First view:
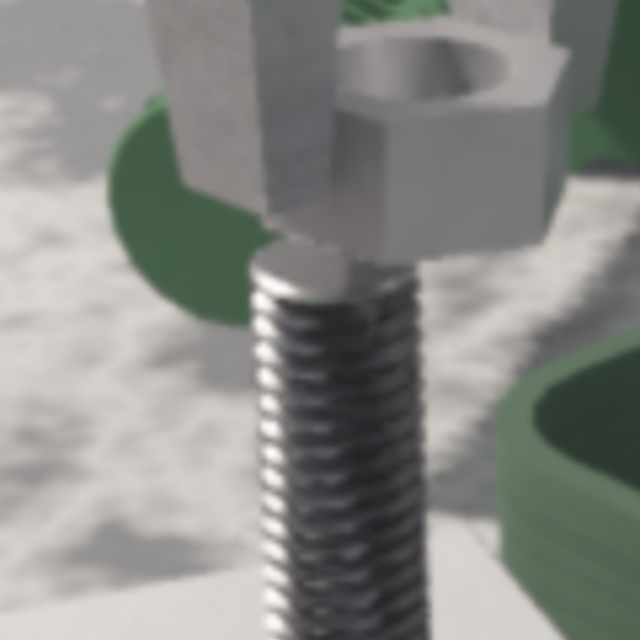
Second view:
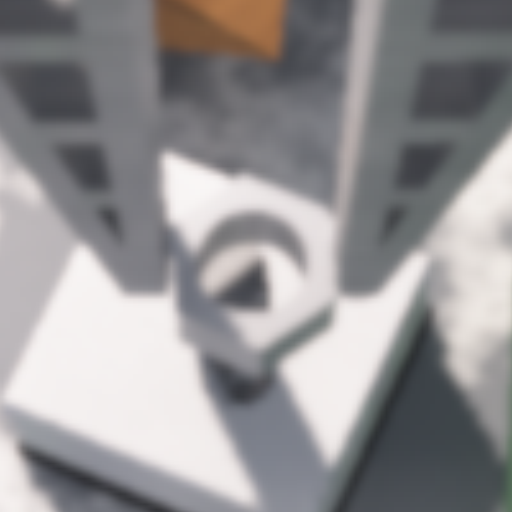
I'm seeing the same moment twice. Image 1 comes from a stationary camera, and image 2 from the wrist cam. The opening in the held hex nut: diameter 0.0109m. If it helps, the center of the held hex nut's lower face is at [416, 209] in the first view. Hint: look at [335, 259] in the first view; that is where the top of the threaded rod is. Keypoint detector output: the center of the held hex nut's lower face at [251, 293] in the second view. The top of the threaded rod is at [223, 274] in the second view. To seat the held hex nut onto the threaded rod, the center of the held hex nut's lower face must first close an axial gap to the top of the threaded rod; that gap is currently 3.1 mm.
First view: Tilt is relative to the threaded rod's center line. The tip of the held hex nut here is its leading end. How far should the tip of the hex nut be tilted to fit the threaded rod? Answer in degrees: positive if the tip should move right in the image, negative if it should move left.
+2°

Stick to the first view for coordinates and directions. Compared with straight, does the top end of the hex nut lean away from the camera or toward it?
away

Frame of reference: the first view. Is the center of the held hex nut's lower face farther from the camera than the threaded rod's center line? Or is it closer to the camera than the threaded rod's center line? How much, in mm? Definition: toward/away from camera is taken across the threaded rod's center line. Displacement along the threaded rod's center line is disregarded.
0.4 mm closer

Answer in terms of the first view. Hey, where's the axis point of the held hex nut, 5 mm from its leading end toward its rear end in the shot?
[416, 126]

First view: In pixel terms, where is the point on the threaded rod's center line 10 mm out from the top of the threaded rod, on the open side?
[328, 96]

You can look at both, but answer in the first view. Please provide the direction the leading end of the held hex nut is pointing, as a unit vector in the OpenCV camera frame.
[0.00, 0.95, 0.32]

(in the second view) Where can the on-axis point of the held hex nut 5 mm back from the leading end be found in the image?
[251, 275]

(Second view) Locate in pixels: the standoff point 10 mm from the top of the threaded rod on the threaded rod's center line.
[217, 235]

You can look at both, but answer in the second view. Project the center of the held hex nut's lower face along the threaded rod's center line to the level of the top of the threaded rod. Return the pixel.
[252, 304]

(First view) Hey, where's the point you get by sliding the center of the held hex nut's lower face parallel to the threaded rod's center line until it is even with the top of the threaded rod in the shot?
[417, 259]
